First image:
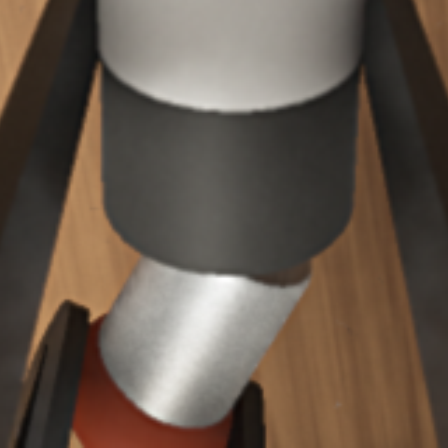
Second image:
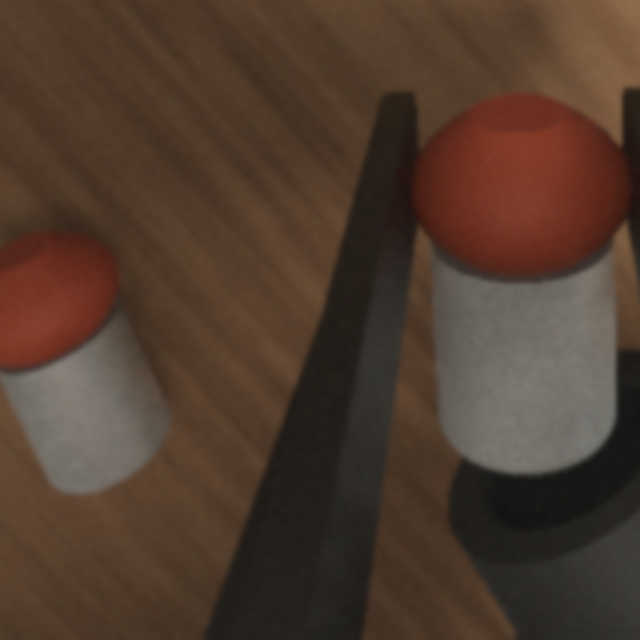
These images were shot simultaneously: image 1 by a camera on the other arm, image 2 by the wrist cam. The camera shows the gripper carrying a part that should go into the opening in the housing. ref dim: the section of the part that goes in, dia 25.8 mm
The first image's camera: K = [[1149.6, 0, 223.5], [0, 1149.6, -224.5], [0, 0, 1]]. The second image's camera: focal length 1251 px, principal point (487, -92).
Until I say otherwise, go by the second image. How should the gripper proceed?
Tilt the part's back end 25 degrees left and 9 degrees to the far side, pivoting on its tip. Move the part 3.1 mm right and 1.2 mm to the near side. Then guide it straight in.
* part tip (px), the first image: (247, 228)
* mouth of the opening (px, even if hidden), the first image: (228, 190)
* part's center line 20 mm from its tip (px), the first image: (192, 319)
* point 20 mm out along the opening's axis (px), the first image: (226, 293)
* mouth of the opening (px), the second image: (570, 447)
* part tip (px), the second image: (526, 416)
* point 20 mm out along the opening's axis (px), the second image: (506, 339)
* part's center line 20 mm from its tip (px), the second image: (523, 294)
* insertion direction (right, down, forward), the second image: [0.47, 0.86, 0.20]
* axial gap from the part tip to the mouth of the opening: 7.4 mm
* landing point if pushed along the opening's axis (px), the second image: (550, 455)
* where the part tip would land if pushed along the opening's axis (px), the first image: (248, 190)

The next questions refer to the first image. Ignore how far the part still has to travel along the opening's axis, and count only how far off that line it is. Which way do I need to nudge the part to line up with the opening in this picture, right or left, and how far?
Left, 3.3 mm
